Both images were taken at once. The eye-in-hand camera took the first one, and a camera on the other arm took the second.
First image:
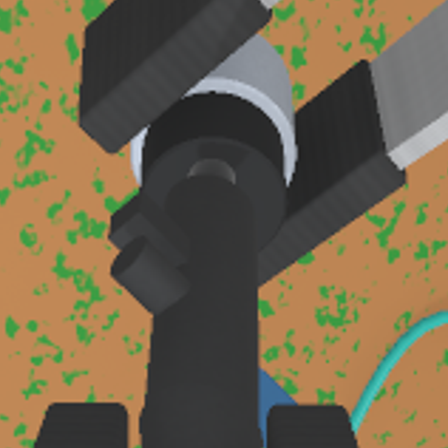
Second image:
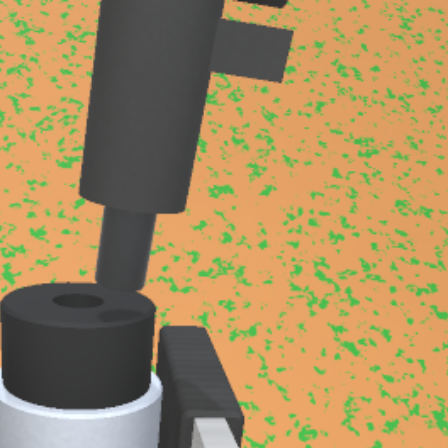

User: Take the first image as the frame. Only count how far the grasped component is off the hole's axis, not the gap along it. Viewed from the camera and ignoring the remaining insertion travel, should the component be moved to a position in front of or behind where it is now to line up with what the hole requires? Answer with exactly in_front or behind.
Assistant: behind

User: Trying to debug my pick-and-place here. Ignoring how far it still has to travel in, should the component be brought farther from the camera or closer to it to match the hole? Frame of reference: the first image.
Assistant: Farther

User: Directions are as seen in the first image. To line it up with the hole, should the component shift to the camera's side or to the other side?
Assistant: the other side

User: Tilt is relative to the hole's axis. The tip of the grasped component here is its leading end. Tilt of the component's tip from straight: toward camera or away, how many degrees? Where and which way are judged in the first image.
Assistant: Away, 7°

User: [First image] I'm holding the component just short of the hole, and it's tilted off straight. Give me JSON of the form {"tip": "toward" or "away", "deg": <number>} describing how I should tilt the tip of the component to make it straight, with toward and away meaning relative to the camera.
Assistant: {"tip": "toward", "deg": 7}

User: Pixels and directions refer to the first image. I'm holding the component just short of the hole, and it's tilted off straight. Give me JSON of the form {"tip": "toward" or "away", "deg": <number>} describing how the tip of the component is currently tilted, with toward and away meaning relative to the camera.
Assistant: {"tip": "away", "deg": 7}
